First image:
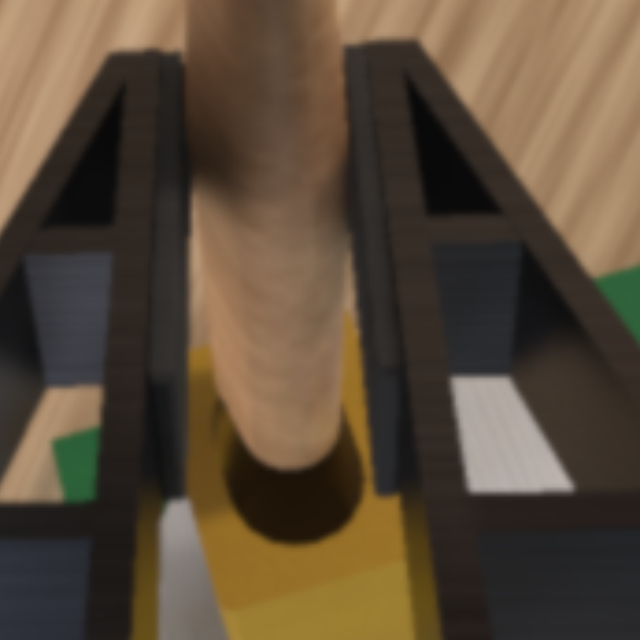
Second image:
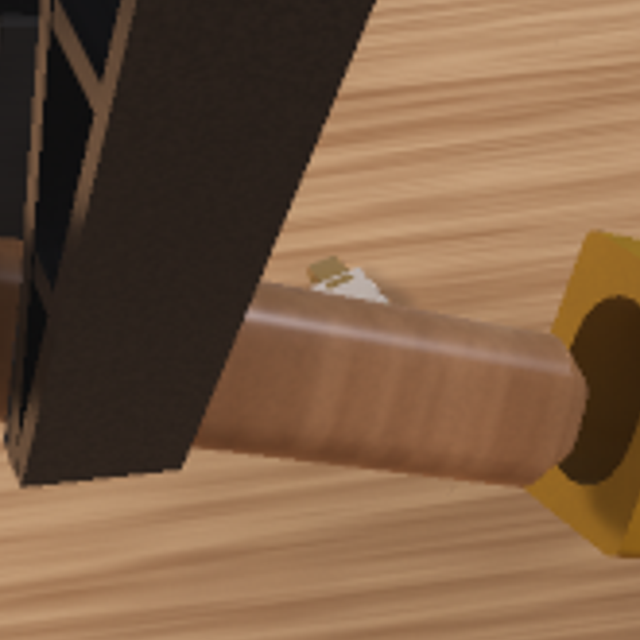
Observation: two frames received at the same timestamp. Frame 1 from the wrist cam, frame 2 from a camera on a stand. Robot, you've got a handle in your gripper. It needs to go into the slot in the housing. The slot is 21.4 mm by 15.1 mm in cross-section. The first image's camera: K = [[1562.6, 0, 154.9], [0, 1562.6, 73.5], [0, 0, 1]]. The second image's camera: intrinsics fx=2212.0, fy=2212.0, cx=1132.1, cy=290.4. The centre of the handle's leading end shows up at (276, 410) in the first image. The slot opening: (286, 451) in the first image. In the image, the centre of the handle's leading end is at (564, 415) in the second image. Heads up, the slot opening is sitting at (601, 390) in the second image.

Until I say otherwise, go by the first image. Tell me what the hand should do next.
Swing the handle's back end 3° to the left, pivoting on its leading end. Turn it 10° clockwise, as seen from its back end. Shift the handle 3 mm nearer to the camera. Then push it straight in.
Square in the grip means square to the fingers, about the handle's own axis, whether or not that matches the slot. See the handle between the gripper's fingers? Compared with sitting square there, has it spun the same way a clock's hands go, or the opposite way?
It has spun the opposite way to a clock's hands, by 25°.
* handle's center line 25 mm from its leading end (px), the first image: (272, 308)
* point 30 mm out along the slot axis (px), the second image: (357, 359)
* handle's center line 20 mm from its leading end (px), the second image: (400, 390)
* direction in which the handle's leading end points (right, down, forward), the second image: [0.64, 0.17, 0.75]
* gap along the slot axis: 3 mm
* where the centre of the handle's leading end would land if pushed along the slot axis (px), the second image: (590, 418)
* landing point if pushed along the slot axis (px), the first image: (278, 423)
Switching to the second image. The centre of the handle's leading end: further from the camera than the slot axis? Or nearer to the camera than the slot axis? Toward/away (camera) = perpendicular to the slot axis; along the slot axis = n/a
further
